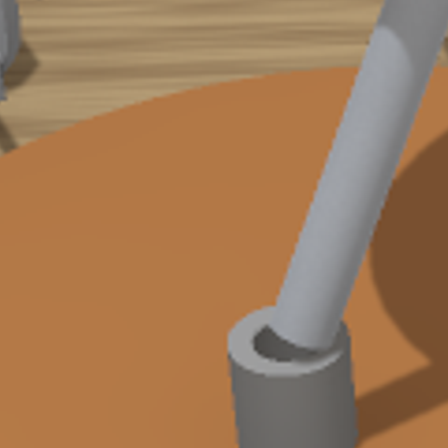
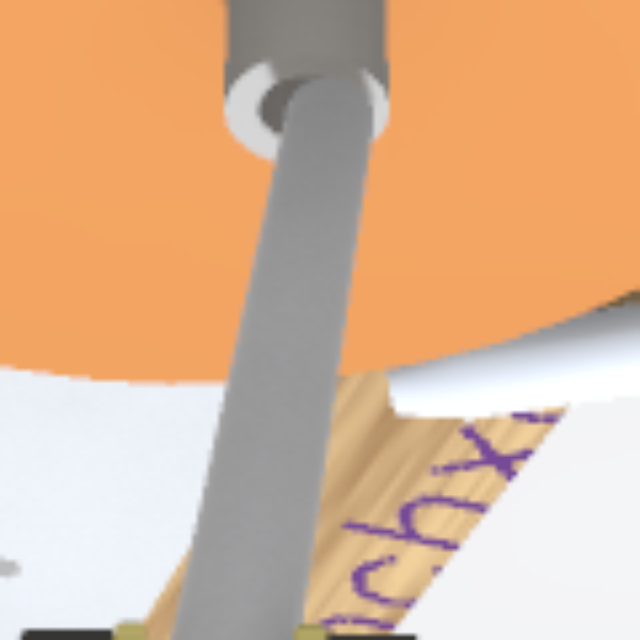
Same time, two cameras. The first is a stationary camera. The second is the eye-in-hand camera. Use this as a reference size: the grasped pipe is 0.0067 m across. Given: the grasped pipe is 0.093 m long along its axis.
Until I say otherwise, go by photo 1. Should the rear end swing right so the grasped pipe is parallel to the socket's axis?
no
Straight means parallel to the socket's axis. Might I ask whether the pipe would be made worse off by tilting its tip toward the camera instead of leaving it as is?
Yes
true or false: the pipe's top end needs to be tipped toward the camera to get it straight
true
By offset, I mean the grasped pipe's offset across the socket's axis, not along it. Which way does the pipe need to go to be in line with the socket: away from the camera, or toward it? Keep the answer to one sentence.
It needs to go away from the camera.
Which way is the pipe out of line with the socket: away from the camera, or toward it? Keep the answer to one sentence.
It is out of line toward the camera.
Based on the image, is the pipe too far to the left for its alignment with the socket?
No
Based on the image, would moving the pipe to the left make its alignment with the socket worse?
No
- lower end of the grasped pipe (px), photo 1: (300, 333)
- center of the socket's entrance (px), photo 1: (288, 339)
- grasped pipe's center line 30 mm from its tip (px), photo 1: (399, 60)
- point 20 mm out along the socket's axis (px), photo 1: (272, 171)
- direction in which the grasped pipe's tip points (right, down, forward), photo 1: [-0.34, 0.86, 0.39]
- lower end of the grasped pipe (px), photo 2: (330, 119)
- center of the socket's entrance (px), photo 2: (306, 111)
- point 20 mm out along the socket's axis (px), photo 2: (308, 320)
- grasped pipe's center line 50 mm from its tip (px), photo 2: (271, 442)
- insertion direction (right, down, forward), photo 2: [0.00, -0.85, 0.52]
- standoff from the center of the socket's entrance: 1.6 mm
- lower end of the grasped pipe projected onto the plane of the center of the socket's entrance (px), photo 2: (329, 103)
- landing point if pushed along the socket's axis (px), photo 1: (302, 346)
